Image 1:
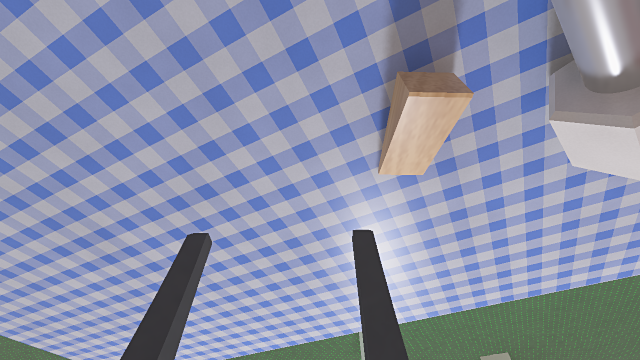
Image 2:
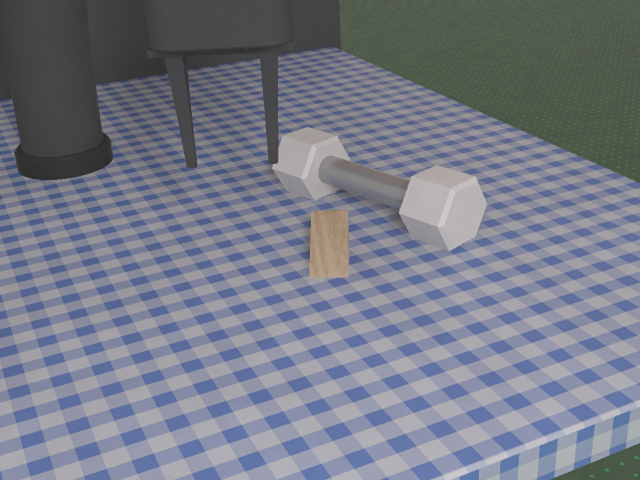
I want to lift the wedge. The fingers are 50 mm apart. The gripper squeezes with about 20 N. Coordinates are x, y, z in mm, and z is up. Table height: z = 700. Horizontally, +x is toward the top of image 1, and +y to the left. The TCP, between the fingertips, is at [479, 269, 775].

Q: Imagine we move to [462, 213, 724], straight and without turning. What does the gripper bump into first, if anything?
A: Nothing

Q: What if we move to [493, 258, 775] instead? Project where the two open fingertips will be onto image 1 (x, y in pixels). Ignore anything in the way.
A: [233, 210] and [388, 207]

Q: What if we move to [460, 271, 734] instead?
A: [239, 196] and [338, 194]
